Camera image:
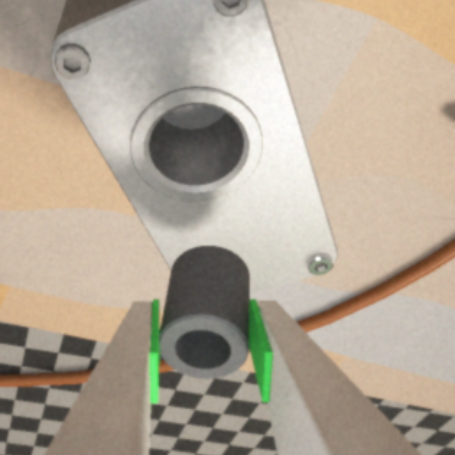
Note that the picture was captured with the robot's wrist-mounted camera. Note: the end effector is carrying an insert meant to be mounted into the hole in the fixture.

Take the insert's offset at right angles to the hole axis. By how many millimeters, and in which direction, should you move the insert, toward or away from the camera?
20 mm toward the camera
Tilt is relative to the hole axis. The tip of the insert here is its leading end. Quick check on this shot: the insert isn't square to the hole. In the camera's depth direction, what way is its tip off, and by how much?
Away from the camera, 7°
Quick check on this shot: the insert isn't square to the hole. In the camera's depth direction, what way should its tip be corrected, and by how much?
Toward the camera, 7°
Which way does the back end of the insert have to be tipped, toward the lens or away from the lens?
Away from the lens
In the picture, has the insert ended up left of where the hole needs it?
No
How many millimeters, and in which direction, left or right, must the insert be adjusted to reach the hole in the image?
1 mm, left
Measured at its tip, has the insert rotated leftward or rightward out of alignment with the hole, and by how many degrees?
Rightward, 6°
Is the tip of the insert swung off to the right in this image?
Yes.
